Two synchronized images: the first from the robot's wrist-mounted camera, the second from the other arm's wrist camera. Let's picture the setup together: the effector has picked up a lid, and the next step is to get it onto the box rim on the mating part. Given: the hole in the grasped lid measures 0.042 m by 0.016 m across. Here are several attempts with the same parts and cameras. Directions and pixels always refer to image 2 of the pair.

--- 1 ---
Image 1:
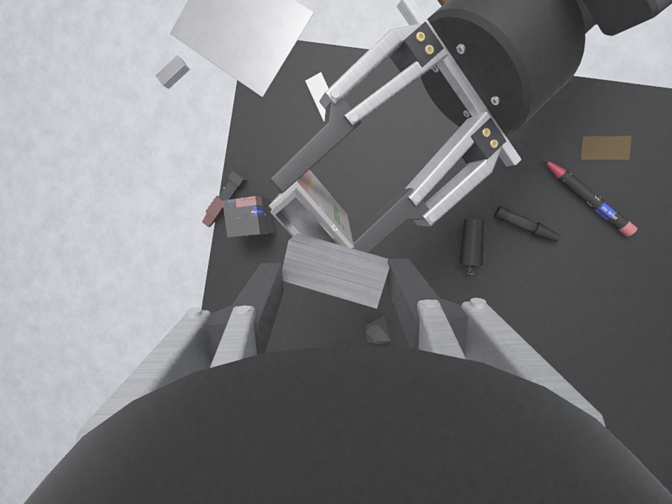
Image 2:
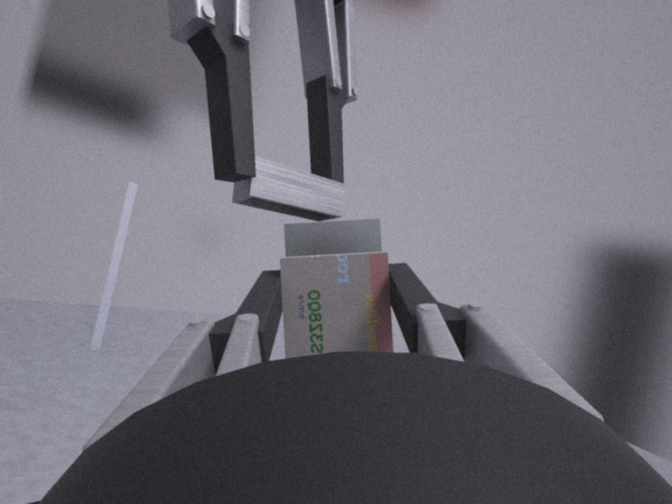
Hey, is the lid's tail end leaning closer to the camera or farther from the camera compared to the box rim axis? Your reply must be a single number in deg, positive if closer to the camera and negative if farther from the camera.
-5
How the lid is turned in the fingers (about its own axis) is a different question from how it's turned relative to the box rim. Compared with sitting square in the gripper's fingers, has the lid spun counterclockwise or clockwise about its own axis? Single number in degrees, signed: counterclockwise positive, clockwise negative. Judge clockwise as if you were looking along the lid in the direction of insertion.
-16
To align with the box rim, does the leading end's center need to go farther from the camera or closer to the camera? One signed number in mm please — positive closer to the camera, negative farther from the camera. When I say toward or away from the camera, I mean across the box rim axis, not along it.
0
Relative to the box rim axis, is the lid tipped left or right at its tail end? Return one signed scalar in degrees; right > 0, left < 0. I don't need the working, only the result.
8
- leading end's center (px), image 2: (288, 210)
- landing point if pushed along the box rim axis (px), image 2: (289, 224)

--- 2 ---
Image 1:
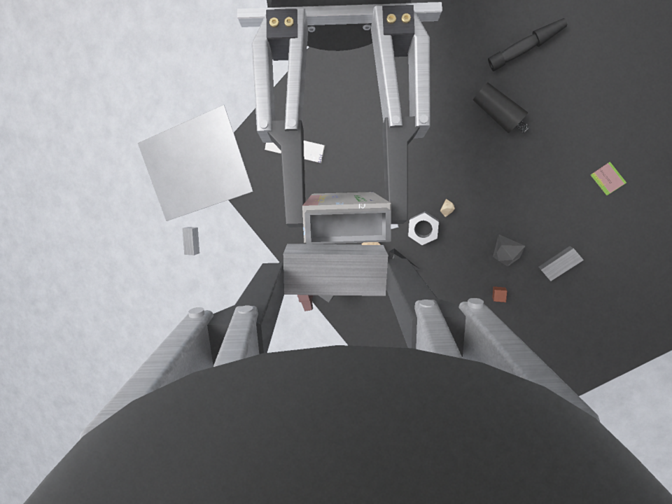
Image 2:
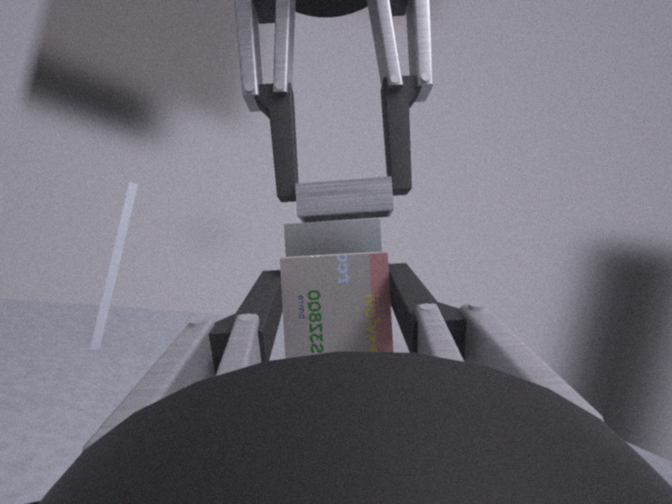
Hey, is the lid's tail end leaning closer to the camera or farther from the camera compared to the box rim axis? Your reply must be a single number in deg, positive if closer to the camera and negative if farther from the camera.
-5
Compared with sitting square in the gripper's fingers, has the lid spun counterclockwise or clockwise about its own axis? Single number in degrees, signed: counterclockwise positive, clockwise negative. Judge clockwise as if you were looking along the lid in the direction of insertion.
-3
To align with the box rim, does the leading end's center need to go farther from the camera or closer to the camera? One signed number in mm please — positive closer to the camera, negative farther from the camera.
17
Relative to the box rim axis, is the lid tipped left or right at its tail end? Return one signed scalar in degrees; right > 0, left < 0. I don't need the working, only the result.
0
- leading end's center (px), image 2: (345, 216)
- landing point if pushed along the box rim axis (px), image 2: (346, 225)

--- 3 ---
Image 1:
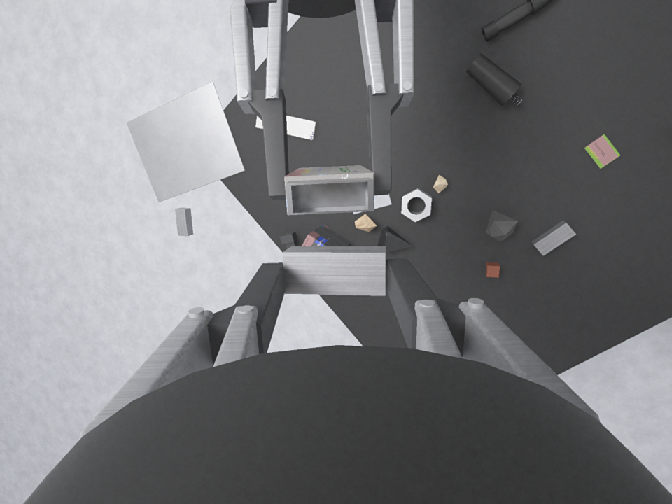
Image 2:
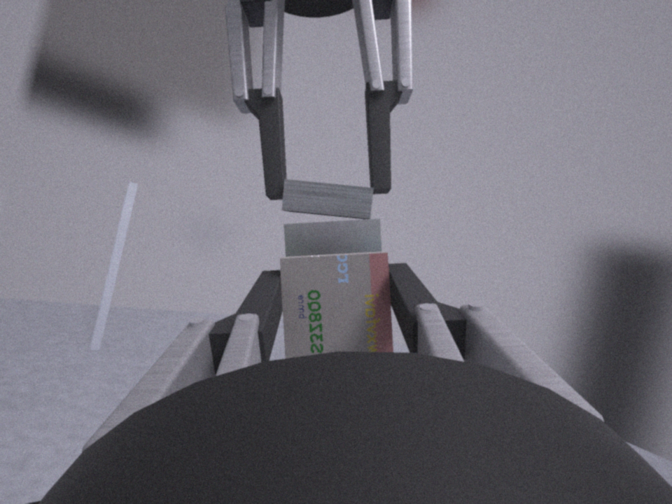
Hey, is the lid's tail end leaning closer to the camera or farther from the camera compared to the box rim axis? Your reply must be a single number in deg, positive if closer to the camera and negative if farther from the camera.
5
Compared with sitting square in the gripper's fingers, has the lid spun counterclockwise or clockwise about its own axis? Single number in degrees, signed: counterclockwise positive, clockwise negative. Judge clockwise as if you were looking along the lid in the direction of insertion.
0
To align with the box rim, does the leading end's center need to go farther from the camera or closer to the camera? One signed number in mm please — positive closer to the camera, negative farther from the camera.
32
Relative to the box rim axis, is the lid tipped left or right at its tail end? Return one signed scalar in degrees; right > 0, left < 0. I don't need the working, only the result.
9
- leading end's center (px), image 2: (326, 215)
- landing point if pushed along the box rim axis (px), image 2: (327, 228)
